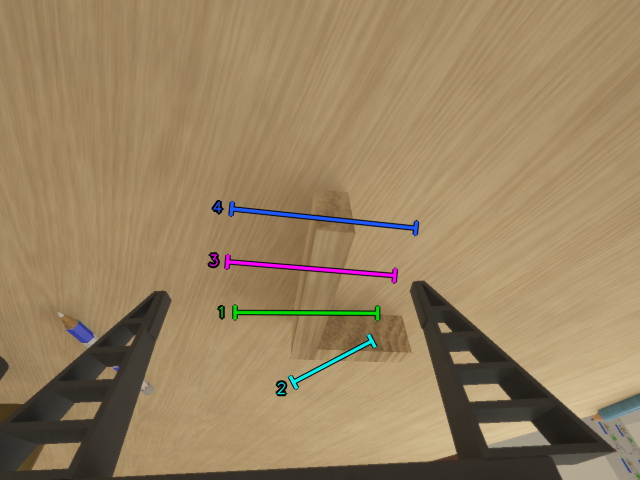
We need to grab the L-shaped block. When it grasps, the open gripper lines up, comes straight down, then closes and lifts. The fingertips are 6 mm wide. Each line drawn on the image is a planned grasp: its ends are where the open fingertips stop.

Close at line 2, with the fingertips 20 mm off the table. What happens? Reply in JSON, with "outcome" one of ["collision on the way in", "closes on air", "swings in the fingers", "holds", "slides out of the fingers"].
{"outcome": "collision on the way in"}
